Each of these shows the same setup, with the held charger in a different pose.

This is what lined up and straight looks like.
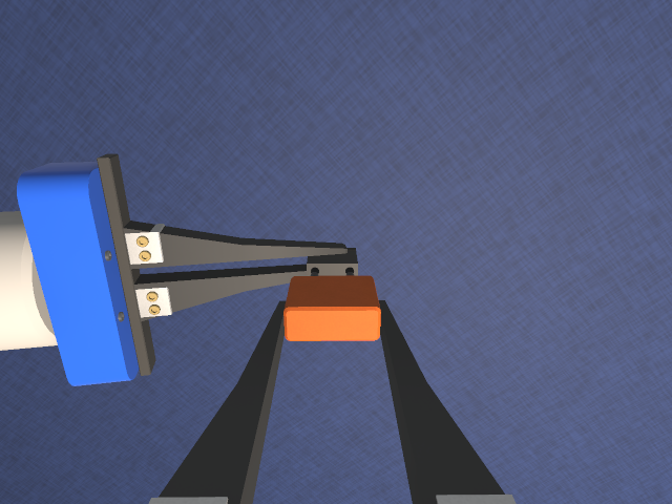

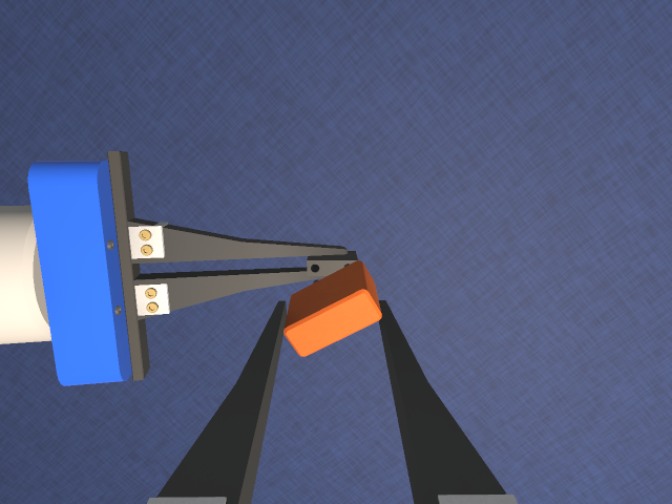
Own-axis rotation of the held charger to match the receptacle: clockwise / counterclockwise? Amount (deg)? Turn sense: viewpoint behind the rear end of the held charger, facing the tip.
29° clockwise
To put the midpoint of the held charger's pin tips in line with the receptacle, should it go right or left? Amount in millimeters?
0.0 mm
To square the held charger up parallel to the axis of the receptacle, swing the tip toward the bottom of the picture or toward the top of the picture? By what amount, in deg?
9° down
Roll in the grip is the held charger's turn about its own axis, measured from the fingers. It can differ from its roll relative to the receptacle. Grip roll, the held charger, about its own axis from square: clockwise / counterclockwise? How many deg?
29° counterclockwise
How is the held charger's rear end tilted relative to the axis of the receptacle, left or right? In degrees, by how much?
0°
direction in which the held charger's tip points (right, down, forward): [-0.01, -0.36, 0.93]

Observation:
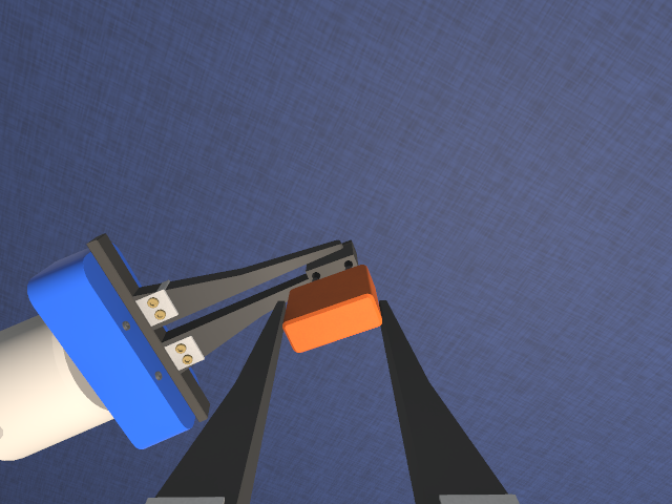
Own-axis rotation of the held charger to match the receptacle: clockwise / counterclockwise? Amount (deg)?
0°
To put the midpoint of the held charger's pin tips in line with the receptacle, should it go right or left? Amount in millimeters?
0.1 mm left
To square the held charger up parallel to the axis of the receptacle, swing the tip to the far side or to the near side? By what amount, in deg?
0°
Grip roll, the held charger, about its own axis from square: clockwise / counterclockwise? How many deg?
21° counterclockwise
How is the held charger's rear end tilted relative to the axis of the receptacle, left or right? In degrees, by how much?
0°
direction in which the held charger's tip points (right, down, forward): [-0.01, -0.36, 0.93]

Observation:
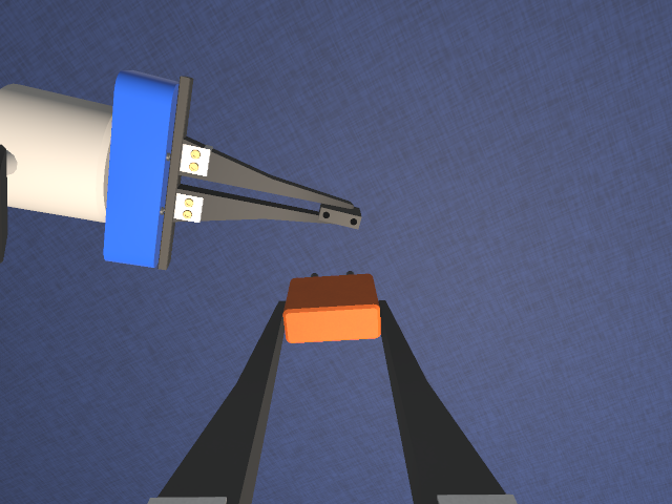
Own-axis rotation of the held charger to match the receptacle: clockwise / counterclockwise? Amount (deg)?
18° clockwise
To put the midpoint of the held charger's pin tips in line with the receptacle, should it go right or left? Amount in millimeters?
5.8 mm right
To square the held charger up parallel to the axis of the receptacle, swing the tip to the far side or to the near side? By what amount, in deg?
0°
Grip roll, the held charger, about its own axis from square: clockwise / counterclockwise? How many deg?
3° counterclockwise
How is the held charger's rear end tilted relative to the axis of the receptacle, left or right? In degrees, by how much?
0°
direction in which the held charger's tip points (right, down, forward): [-0.01, -0.36, 0.93]

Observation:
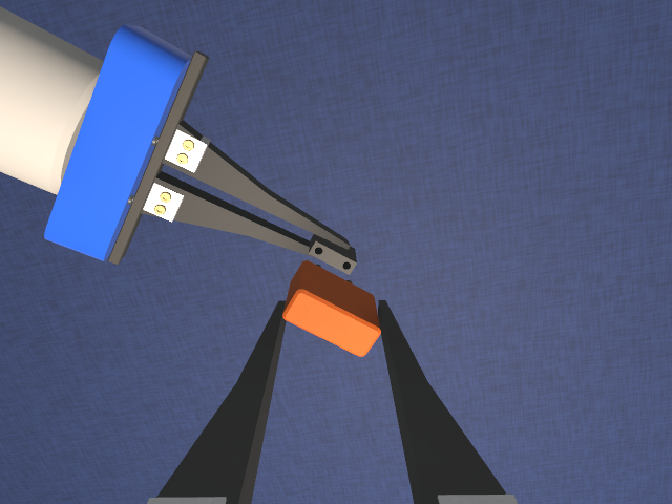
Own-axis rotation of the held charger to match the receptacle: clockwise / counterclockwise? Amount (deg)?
0°
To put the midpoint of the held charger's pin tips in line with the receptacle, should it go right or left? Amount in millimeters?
0.0 mm
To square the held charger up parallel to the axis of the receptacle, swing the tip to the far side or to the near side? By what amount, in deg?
0°
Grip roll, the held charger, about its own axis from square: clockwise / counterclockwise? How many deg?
30° clockwise
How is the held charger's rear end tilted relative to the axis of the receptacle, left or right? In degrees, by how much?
0°
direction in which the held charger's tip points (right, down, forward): [0.00, -0.35, 0.94]
